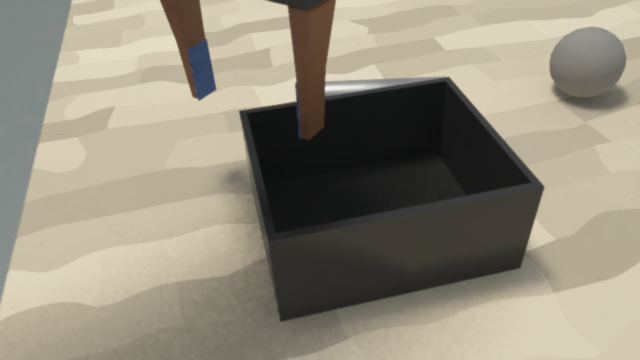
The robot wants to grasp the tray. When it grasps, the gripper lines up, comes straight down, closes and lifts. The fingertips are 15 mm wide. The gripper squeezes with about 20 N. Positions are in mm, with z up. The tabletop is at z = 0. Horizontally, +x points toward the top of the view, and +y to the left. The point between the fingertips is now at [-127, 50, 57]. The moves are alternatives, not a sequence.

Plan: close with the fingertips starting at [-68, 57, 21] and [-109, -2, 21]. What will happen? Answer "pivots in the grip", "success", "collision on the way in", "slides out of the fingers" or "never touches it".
collision on the way in

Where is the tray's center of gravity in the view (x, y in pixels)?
[373, 195]

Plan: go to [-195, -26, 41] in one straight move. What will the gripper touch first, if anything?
The tray

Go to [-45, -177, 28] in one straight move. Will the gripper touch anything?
Yes.
